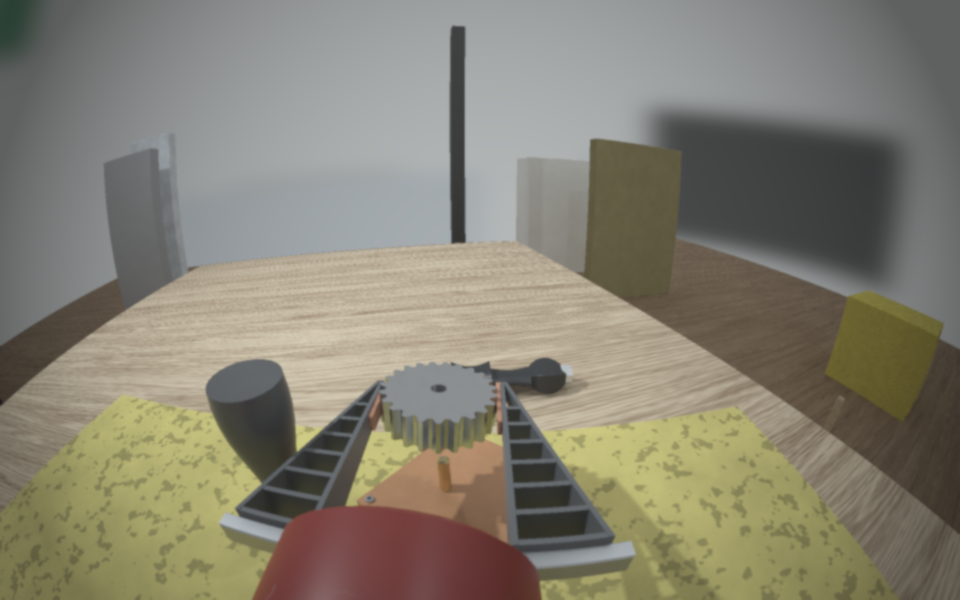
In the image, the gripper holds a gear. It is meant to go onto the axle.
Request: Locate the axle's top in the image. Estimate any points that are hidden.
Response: (443, 458)

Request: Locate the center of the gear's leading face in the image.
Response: (438, 417)

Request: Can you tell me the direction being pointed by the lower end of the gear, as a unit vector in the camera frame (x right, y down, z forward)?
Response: [-0.08, 0.96, 0.28]

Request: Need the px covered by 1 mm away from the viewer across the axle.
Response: 1.3

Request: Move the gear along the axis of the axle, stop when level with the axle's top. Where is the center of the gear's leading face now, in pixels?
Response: (442, 462)

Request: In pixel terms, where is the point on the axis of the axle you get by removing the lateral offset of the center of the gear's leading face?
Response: (439, 413)

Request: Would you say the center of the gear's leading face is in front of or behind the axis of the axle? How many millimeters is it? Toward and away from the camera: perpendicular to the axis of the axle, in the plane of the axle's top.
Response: 3.0 mm in front

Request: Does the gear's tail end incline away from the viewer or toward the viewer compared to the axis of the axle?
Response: Away

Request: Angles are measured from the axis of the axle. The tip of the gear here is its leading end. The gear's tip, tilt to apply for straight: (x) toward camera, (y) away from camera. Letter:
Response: y

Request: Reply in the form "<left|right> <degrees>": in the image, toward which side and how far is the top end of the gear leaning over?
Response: right 4.8

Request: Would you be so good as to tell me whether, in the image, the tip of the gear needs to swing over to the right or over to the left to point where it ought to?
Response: It needs to swing 4.8° over to the right.
